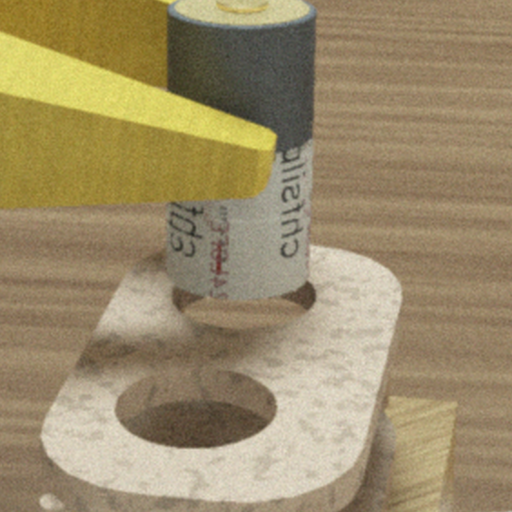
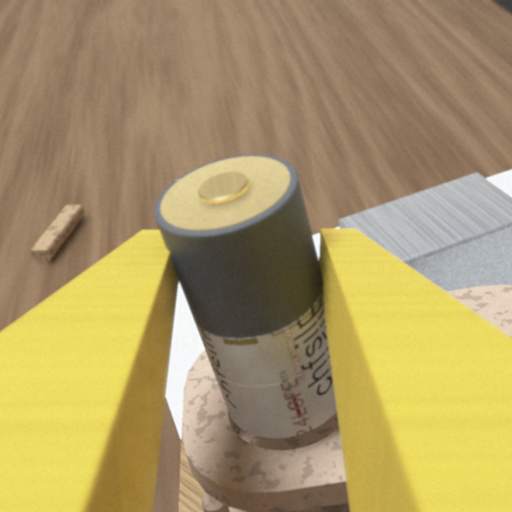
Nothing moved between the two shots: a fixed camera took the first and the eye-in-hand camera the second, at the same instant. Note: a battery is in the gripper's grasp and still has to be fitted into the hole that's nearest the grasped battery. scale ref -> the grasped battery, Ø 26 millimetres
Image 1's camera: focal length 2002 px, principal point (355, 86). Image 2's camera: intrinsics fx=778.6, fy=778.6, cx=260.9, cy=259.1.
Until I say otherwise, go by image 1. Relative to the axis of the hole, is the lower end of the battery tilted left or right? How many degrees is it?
0°
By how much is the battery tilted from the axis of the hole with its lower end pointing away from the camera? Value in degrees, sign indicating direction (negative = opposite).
-4
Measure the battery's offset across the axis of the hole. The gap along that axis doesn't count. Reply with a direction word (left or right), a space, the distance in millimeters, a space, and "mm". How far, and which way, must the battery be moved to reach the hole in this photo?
right 1 mm
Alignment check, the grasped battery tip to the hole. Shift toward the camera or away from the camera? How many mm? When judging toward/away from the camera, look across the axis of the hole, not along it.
0 mm
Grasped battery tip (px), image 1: (238, 274)
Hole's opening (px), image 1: (244, 294)
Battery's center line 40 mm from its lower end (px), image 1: (241, 62)
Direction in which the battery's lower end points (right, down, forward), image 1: [-0.03, 0.96, 0.28]
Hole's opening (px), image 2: (288, 402)
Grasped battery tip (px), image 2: (287, 391)
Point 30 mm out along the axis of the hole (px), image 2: (265, 291)
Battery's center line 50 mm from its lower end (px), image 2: (224, 190)
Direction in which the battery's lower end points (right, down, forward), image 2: [0.24, 0.79, 0.56]
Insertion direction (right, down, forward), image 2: [0.16, 0.81, 0.56]
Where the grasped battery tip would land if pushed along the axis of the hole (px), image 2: (290, 405)
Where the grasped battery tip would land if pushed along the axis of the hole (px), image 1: (237, 295)
